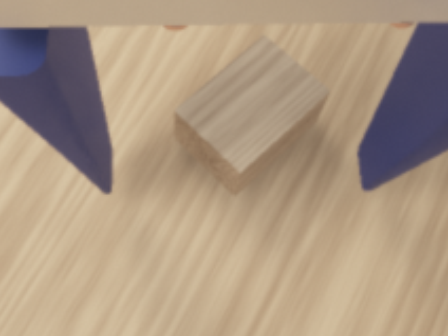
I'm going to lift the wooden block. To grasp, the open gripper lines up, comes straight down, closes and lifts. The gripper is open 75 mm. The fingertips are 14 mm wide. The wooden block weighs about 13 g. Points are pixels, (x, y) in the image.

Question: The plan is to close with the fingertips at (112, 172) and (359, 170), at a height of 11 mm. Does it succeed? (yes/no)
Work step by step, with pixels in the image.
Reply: Way in: clear.
The fingers overlap it by 9 mm from their tips.
They only catch its edge, so the first finger pushes it aside.
Answer: no
